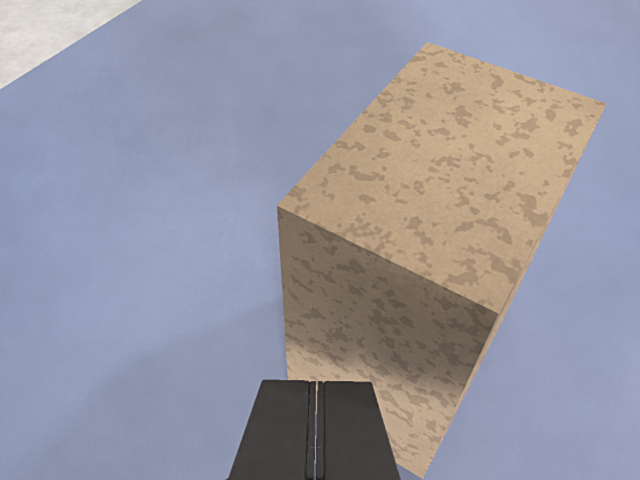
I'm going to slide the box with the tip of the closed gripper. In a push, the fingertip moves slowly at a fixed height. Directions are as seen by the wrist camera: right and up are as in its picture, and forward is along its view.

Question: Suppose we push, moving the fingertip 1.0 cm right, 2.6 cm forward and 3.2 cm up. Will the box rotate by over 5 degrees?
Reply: Yes
